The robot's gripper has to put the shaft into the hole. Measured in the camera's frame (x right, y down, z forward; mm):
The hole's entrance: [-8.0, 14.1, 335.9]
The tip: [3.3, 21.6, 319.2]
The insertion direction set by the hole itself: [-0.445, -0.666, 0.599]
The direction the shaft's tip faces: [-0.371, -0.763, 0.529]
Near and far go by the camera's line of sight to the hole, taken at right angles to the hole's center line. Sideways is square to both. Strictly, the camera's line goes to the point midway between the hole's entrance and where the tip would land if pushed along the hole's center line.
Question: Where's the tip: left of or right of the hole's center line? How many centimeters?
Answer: right, 0.50 cm

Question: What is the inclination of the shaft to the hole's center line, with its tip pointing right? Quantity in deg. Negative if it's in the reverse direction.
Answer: 6.4

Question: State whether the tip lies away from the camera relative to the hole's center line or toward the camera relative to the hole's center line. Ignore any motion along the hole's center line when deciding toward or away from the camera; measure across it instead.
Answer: toward

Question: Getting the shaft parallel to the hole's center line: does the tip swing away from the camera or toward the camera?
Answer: away
